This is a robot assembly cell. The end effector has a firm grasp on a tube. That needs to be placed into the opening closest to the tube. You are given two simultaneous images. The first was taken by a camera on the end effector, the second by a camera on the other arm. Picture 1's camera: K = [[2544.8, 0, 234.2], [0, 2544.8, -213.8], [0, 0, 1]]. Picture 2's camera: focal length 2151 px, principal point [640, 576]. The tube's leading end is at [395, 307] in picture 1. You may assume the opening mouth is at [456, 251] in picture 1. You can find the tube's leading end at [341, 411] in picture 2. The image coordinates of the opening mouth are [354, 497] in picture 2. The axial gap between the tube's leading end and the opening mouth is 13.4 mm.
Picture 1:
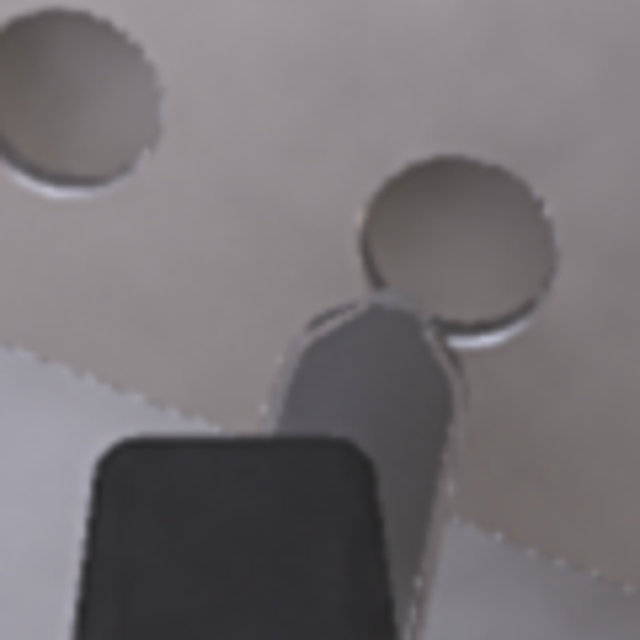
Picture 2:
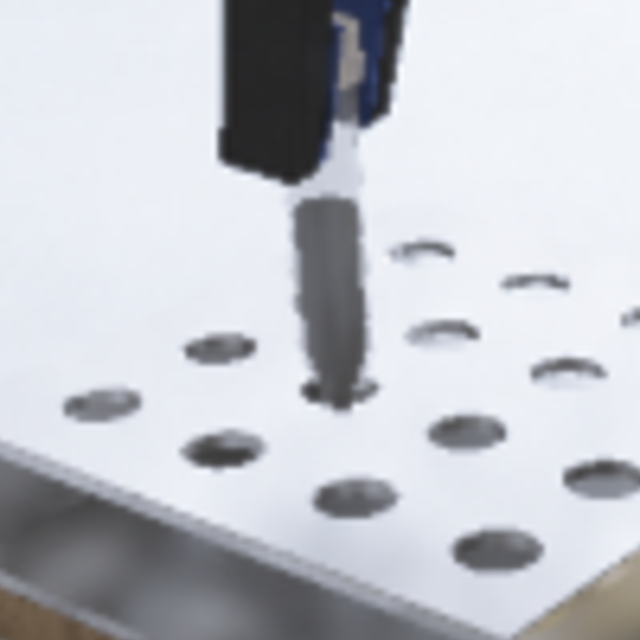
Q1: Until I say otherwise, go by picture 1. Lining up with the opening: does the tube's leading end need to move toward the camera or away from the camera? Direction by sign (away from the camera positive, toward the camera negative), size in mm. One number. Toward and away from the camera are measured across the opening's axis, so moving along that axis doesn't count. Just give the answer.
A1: 1.7

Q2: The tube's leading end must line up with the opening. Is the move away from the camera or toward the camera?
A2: Away
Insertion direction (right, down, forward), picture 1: [0.19, -0.25, 0.95]
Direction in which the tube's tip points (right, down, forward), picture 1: [0.19, -0.28, 0.94]
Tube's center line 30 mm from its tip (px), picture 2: [326, 228]
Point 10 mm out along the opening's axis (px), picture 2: [351, 439]
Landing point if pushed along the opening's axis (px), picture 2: [346, 488]
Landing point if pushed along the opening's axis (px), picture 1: [421, 216]
